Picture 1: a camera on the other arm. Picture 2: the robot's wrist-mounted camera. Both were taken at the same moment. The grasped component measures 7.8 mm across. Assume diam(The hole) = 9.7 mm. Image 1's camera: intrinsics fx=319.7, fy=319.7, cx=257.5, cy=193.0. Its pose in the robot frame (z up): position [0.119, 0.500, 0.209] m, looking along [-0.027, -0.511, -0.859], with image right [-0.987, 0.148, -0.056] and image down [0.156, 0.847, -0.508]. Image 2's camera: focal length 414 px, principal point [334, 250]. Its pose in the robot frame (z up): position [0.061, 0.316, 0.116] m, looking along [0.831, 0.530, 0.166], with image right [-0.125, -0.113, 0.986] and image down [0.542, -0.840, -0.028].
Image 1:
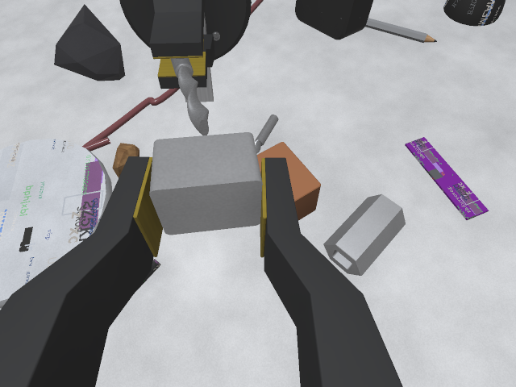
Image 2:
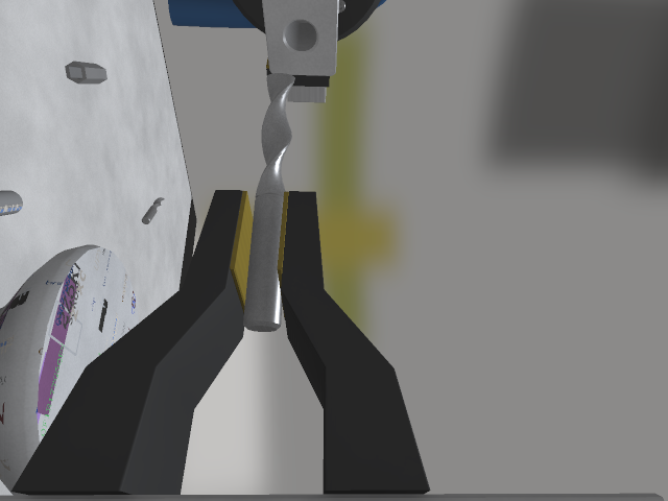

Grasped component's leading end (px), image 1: [204, 128]
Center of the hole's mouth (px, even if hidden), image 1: [203, 161]
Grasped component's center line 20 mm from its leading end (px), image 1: [192, 96]
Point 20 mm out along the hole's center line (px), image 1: [200, 120]
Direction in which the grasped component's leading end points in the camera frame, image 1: [0.32, 0.75, -0.58]
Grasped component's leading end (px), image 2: [281, 78]
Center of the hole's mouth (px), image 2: [300, 37]
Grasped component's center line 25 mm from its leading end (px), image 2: [275, 154]
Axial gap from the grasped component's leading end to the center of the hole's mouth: 21.2 mm
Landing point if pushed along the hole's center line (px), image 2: [285, 35]
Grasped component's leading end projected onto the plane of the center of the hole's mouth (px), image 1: [206, 171]
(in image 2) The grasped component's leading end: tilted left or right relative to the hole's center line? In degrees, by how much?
1.1° left
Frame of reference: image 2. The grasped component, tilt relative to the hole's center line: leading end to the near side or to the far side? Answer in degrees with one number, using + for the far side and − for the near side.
-10.5
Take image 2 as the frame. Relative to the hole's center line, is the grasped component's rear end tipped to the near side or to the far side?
Far side
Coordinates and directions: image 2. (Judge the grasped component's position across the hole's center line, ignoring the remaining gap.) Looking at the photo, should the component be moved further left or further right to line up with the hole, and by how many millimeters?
Further right, 4.5 mm
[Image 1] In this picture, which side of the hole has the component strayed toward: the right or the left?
It has strayed toward the right.
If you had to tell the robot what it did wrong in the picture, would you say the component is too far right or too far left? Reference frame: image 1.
I'd say it's too far right.
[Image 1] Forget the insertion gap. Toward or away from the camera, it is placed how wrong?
Too far away from the camera
